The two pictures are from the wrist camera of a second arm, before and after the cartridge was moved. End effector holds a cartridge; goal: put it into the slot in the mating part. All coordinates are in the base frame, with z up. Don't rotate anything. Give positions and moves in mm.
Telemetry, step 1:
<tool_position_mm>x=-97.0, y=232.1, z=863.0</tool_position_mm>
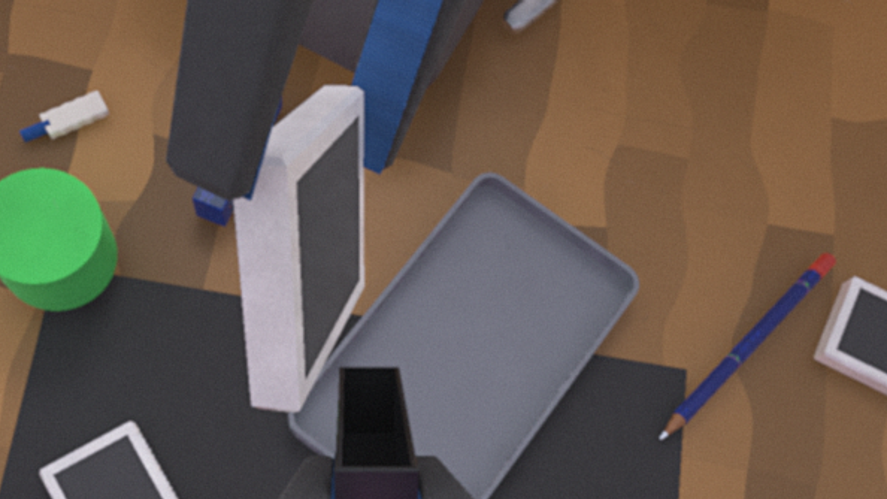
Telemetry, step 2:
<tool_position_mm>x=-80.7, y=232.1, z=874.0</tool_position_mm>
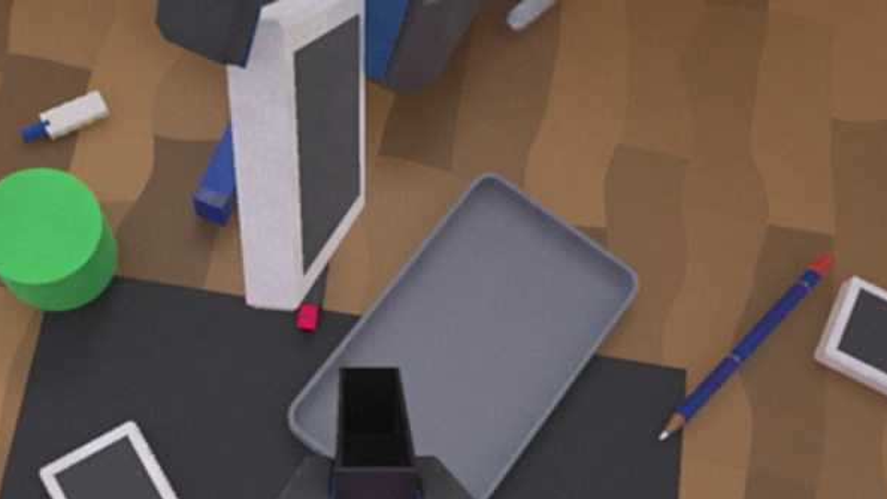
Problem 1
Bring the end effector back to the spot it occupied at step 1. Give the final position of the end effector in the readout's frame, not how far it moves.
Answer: x=-97.0, y=232.1, z=863.0
